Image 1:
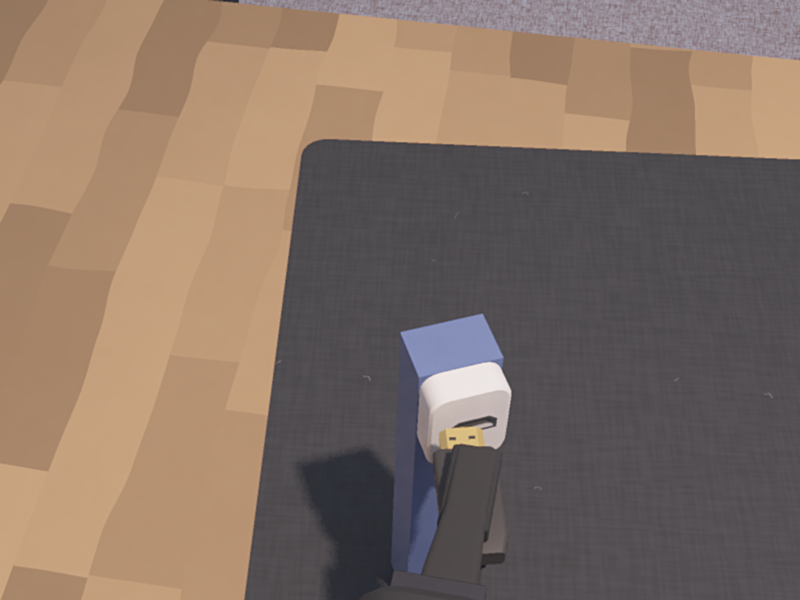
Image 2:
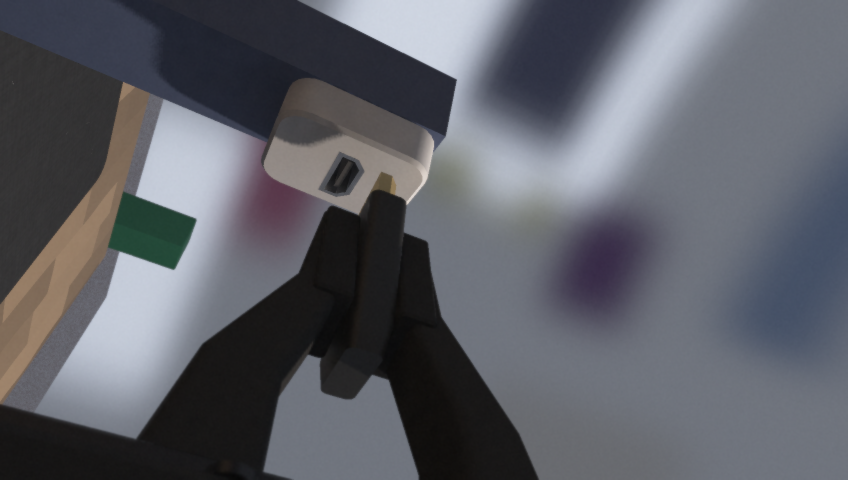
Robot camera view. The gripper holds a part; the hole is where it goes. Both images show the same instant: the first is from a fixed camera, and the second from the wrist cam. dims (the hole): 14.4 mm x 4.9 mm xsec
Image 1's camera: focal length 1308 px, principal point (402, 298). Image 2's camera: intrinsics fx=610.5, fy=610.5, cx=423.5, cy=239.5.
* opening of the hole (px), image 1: (473, 425)
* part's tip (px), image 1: (460, 431)
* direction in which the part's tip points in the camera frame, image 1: [-0.08, -0.74, 0.67]
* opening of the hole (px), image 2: (342, 177)
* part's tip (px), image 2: (378, 196)
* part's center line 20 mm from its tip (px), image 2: (368, 260)
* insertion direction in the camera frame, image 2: [0.16, -0.82, 0.55]
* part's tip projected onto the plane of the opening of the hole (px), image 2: (384, 174)
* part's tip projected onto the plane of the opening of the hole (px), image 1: (454, 416)
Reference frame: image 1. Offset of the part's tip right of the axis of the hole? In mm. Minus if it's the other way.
-5
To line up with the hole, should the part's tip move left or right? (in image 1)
right
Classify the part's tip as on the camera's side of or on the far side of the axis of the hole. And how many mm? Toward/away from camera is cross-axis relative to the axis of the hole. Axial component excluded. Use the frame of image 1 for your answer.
10 mm to the camera's side
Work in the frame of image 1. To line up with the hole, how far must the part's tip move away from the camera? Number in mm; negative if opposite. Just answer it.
+10
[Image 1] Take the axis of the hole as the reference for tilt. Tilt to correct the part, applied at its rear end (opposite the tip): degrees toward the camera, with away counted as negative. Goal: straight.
-5°
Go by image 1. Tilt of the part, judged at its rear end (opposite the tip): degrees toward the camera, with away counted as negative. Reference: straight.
5°
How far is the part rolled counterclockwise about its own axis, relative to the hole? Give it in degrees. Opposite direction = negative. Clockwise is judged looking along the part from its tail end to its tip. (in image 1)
+2
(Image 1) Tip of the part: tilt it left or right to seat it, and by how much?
Left by 12°
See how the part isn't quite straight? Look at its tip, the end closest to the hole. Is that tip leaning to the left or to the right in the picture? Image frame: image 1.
Right
